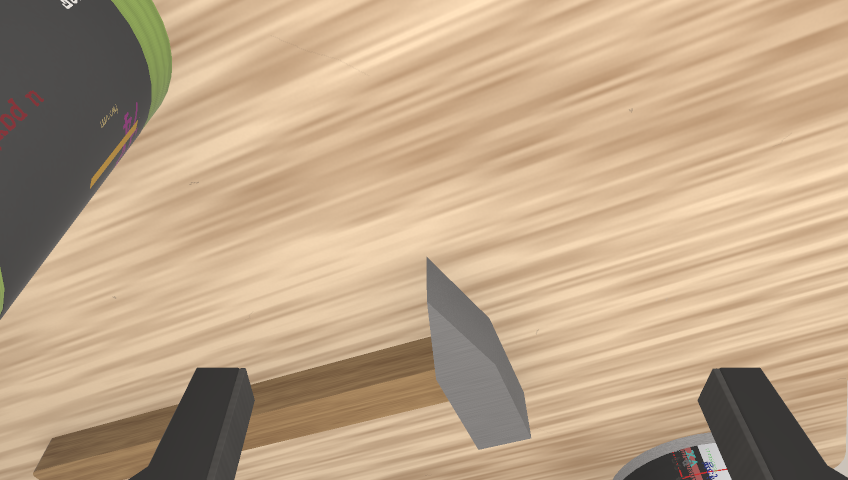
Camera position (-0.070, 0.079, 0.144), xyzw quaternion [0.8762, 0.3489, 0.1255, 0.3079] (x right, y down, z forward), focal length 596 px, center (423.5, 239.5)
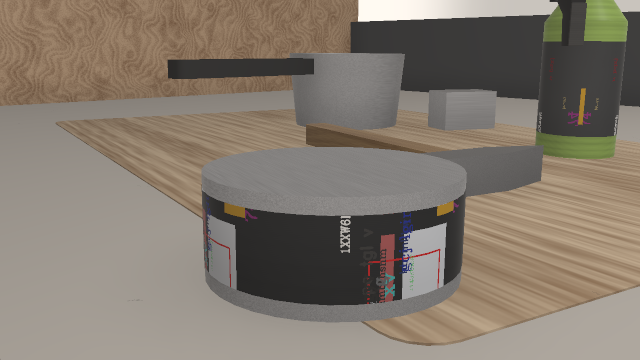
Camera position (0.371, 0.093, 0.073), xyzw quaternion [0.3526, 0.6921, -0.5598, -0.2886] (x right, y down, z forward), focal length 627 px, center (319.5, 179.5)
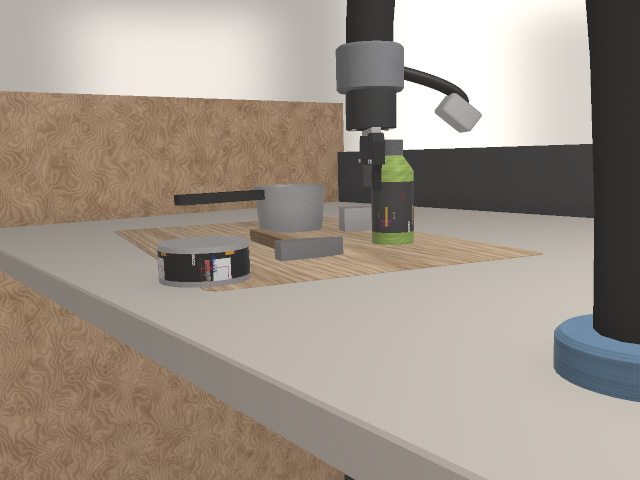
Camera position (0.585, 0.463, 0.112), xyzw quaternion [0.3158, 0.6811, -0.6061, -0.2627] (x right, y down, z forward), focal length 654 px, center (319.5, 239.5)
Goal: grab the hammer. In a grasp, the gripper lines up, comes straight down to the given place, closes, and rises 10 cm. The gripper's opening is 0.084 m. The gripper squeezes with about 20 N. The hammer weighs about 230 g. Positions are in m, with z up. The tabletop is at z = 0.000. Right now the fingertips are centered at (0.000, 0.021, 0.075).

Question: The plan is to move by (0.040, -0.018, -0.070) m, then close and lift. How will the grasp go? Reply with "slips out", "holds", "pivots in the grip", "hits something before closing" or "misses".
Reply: holds

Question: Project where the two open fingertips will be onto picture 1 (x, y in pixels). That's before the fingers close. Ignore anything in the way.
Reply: (373, 285) and (636, 286)

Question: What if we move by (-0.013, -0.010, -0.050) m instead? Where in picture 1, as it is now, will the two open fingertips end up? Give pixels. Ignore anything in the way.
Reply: (227, 215) and (566, 216)

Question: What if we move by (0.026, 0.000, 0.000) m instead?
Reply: (358, 437) and (769, 437)

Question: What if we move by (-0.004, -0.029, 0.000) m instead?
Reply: (155, 440) and (567, 439)

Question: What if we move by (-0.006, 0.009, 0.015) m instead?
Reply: (227, 423) and (771, 422)

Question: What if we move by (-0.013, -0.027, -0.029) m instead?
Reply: (169, 310) and (528, 311)

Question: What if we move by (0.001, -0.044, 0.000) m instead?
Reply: (141, 476) and (526, 475)

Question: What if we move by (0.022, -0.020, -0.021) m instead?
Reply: (301, 390) and (644, 390)
